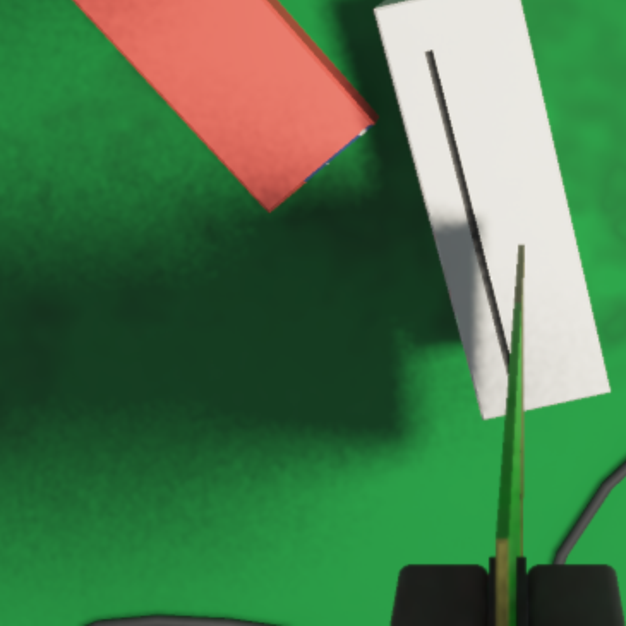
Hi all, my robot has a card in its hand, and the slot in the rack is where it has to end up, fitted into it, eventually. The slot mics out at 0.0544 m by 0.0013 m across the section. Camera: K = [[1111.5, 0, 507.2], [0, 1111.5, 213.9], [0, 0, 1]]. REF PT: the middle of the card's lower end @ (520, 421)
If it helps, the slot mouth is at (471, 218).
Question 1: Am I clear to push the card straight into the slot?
No. Swing the card's back end 2° right and 3° away from the camera, pivoting on its tip. Twist it 13° counterclockwise, as seen from its back end. Shift the card 8 mm left and 26 mm toward the camera. Then slide it straight in.
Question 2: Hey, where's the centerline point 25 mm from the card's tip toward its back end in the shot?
(517, 498)
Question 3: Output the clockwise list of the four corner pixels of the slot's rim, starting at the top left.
(425, 58), (434, 55), (513, 368), (505, 369)
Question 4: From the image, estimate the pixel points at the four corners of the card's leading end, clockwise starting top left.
(518, 253), (524, 253), (523, 578), (517, 578)
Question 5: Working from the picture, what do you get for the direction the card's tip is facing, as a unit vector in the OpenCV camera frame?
[0.03, -0.21, 0.98]
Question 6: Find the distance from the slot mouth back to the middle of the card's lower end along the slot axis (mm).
18
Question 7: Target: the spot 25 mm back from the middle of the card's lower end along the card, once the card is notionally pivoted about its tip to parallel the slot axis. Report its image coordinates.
(524, 507)
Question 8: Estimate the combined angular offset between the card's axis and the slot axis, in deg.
4
